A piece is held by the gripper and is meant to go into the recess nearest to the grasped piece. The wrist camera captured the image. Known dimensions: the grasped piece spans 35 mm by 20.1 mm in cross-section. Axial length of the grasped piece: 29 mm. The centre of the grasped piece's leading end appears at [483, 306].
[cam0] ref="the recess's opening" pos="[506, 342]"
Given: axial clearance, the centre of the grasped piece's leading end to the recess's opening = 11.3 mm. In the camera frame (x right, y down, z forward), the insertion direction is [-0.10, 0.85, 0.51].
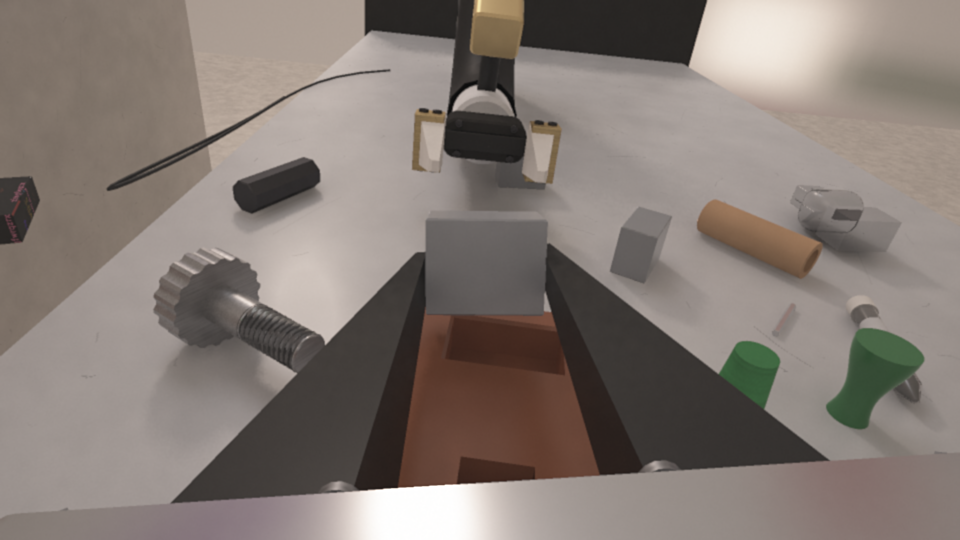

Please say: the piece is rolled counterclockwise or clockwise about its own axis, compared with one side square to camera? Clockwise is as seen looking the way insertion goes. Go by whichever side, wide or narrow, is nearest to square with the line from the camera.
counterclockwise
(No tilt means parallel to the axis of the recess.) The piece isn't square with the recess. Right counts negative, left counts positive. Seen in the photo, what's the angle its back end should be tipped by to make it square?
-6°
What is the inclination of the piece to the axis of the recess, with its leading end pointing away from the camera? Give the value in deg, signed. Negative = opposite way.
-18
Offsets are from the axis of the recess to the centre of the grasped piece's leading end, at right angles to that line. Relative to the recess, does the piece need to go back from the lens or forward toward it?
Forward toward the lens, 2 mm.
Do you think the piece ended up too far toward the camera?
No
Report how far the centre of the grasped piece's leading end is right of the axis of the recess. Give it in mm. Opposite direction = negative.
-9
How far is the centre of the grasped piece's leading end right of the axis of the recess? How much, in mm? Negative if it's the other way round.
-9
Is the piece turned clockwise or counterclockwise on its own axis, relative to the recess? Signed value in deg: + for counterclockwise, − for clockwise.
6
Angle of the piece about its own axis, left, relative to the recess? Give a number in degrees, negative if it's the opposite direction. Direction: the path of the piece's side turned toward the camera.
-6
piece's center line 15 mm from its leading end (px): [484, 259]
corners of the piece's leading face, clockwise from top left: [431, 297], [533, 298], [541, 315], [427, 315]
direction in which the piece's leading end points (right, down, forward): [-0.02, 0.97, 0.22]
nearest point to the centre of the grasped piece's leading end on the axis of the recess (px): [511, 313]
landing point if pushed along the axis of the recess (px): [480, 334]
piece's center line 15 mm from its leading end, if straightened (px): [488, 265]
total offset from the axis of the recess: 9 mm
